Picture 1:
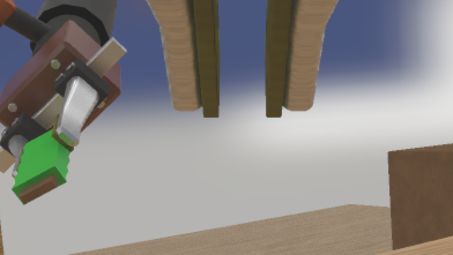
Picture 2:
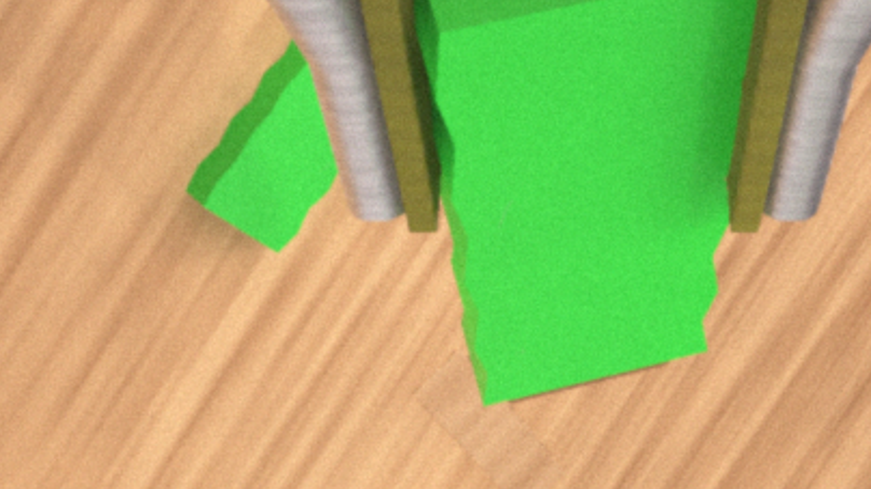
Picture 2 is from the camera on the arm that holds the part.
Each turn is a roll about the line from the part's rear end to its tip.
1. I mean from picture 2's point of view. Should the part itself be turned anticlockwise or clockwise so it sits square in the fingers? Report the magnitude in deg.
16° clockwise

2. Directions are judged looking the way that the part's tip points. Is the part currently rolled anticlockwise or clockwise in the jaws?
Anticlockwise

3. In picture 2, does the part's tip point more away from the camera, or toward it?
Away
